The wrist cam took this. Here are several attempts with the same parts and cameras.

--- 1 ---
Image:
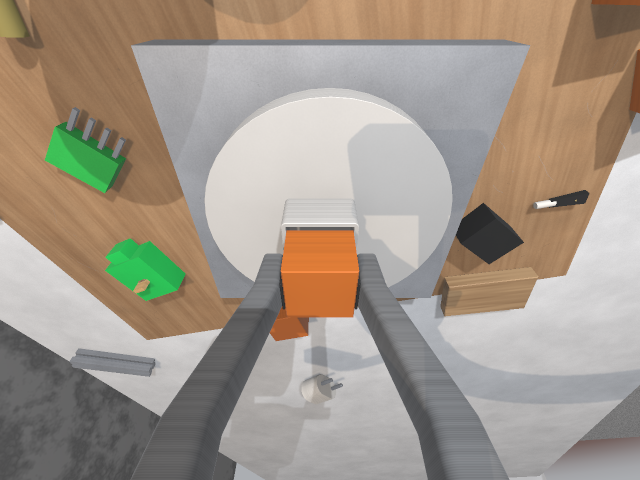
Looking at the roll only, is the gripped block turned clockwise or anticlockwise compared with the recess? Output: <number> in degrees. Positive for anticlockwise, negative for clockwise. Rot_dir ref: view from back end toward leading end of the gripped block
0.0

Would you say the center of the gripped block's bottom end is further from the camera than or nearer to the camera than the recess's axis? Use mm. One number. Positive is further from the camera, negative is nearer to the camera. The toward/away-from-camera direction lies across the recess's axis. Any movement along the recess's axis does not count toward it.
0.0
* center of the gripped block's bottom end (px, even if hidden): (319, 254)
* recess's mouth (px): (319, 252)

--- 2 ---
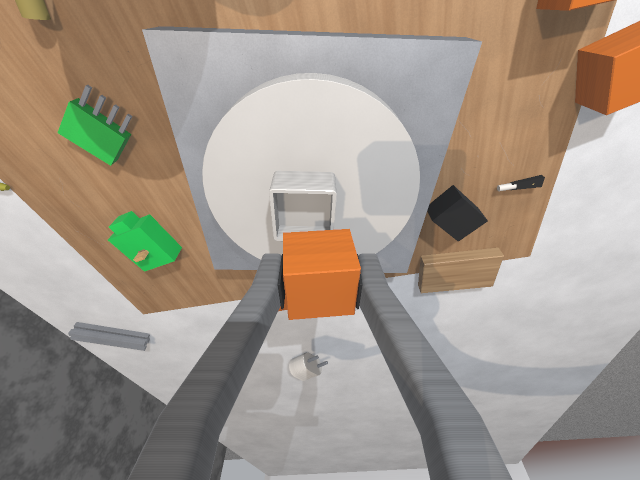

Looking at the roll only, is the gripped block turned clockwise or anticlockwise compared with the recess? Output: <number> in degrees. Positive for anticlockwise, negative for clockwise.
1.6

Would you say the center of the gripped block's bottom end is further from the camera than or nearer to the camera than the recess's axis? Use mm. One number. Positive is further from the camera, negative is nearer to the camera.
0.7
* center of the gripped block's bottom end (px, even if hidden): (316, 254)
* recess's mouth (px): (303, 217)

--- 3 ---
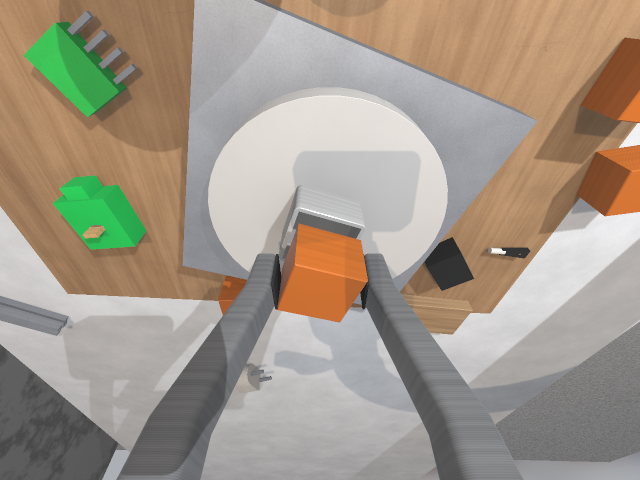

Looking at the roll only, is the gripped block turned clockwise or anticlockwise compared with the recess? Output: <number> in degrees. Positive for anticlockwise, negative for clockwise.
0.0

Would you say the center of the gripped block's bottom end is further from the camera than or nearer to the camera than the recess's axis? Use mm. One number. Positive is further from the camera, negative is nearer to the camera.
0.6
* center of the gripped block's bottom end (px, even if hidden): (319, 254)
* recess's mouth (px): (320, 244)

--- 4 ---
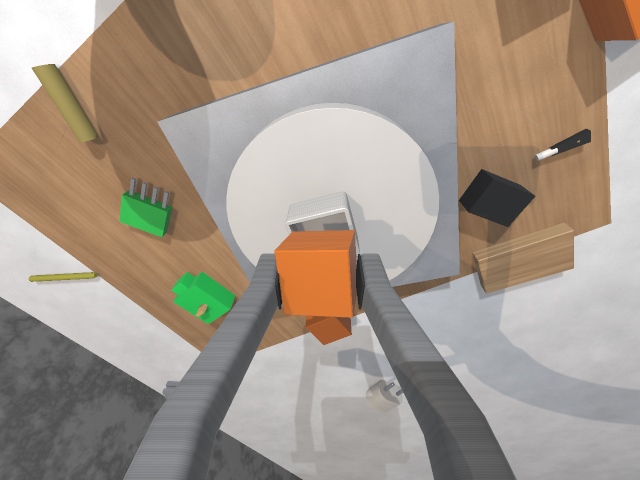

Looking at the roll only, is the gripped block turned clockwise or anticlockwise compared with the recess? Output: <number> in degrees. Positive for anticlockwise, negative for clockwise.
-9.2

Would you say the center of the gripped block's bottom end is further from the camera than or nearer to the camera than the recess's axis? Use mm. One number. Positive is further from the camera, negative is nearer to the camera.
-5.5
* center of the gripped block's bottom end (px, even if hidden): (325, 259)
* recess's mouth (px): (324, 241)

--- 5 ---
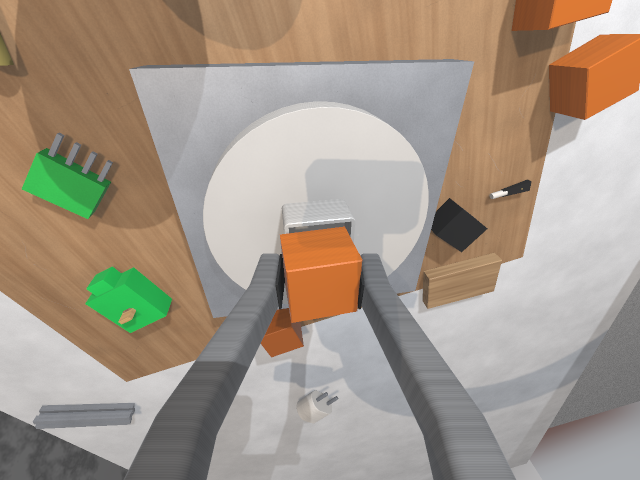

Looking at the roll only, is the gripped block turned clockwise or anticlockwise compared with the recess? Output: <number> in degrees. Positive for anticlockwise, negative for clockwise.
0.0

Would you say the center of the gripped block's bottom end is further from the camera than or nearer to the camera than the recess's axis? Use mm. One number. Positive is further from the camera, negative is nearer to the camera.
-5.2
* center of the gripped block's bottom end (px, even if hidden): (313, 255)
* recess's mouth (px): (320, 250)

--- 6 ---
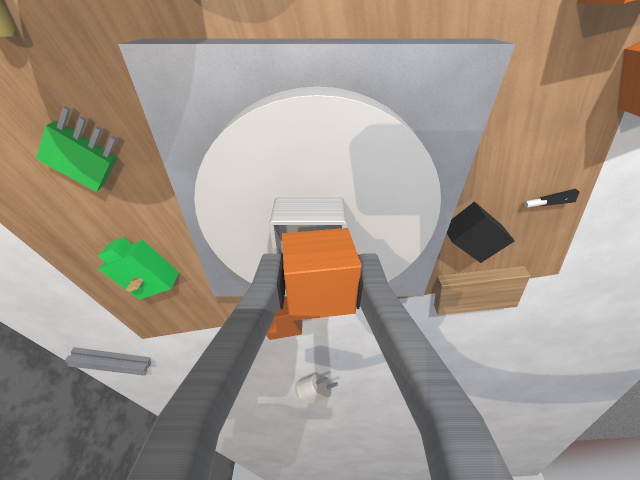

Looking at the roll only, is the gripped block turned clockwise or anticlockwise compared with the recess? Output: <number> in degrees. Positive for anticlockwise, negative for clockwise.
0.0

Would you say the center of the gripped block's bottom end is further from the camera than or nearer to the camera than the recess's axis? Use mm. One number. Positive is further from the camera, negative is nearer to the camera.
0.4
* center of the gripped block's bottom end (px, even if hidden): (315, 254)
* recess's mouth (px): (308, 250)

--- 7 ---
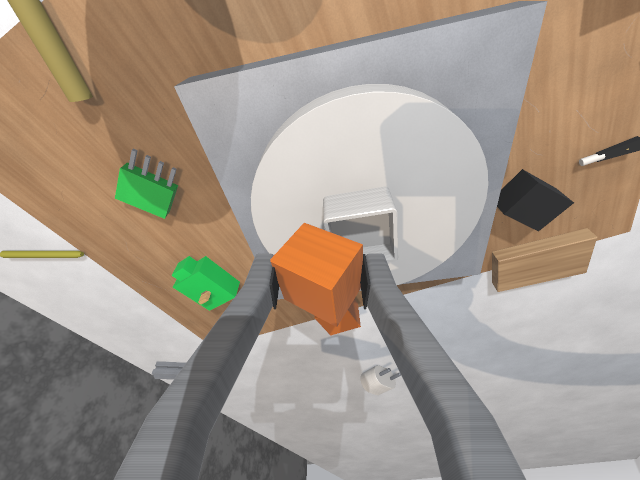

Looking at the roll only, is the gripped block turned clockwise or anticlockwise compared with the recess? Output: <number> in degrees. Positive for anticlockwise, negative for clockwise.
-6.8

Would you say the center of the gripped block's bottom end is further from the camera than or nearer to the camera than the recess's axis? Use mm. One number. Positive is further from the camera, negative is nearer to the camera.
-4.7
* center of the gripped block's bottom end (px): (334, 254)
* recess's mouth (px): (362, 241)

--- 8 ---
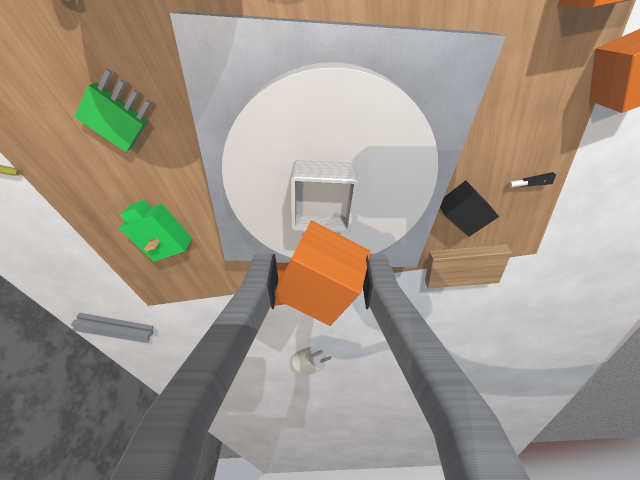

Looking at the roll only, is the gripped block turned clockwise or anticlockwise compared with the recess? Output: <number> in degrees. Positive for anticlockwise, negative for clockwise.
-19.7

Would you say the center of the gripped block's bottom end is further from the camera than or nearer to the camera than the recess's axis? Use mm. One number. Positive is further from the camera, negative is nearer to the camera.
5.5
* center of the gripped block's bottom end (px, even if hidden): (328, 254)
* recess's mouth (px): (322, 207)
